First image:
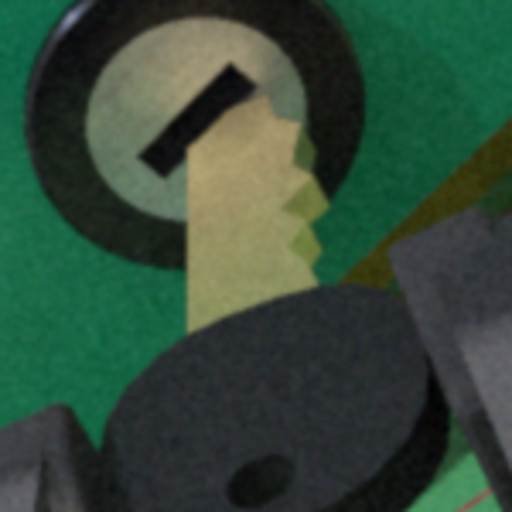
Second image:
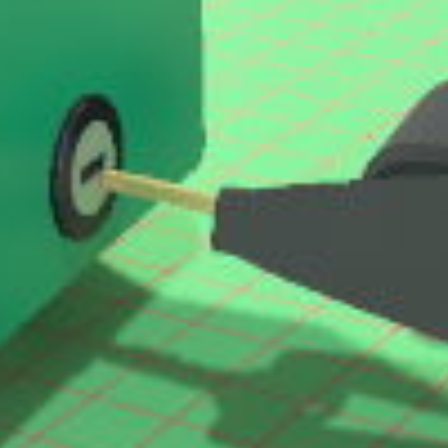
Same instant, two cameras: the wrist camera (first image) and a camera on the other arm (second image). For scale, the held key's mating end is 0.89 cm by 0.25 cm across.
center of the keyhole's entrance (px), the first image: [196, 121]
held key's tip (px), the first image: [255, 116]
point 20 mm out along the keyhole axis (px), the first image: [236, 259]
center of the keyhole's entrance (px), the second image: [92, 168]
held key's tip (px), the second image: [104, 177]
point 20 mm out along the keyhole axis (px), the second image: [210, 185]
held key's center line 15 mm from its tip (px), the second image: [183, 196]
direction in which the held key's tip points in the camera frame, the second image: [-0.80, -0.17, 0.58]
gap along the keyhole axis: 0 mm
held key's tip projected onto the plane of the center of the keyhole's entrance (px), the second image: [101, 176]
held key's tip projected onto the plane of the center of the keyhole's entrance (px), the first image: [254, 113]

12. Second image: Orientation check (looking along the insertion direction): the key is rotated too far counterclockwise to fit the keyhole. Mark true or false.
False

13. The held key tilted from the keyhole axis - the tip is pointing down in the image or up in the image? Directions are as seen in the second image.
up

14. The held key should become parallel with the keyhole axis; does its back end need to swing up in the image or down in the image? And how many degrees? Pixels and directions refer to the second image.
up, 4.4°

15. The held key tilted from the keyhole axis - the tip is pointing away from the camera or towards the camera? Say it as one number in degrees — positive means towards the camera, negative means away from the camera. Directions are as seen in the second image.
-8.9

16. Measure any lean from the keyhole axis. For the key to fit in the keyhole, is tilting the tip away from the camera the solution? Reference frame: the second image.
No

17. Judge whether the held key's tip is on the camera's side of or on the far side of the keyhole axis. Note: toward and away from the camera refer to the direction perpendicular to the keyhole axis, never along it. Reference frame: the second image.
far side

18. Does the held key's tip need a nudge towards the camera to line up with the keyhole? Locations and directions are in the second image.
yes
